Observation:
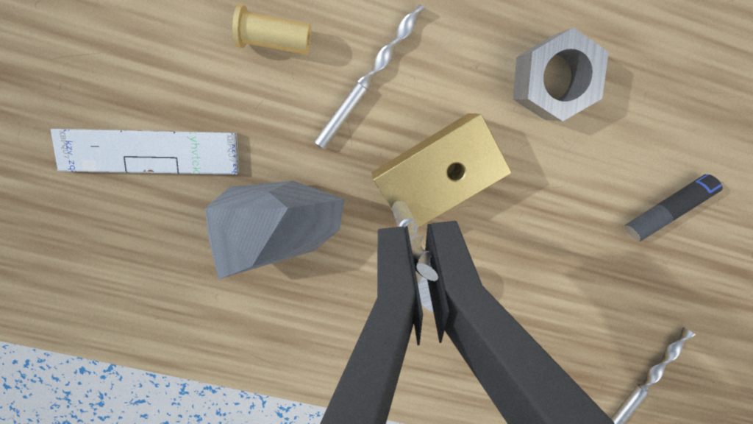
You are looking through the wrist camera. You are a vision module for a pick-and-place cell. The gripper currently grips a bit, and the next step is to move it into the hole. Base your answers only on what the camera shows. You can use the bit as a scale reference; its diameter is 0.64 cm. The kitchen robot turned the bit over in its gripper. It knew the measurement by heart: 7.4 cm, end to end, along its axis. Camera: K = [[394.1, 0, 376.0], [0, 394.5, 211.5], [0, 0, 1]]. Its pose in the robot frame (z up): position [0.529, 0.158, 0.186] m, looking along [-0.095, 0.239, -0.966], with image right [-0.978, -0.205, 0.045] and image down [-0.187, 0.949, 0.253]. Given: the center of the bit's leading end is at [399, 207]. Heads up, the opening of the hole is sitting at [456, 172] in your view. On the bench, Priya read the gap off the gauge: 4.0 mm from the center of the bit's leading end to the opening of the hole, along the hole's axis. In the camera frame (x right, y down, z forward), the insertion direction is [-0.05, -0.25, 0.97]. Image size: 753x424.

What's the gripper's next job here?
Move the bit 24 mm right and 15 mm up in the image. Then push it straight in.
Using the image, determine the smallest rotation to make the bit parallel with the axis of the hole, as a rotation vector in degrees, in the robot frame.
[-2, -1, 0]
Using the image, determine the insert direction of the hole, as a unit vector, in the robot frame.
[0.00, 0.00, -1.00]
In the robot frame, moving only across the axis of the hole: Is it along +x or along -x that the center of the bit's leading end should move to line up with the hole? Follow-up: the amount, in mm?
21 mm -x
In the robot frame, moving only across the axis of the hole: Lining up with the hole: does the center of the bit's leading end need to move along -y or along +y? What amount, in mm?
19 mm -y
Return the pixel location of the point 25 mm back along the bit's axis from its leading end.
[405, 222]
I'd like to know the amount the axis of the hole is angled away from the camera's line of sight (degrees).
17
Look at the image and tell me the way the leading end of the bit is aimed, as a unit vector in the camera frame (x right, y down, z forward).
[-0.03, -0.22, 0.97]
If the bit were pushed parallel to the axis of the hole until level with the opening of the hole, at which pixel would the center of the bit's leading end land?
[398, 205]
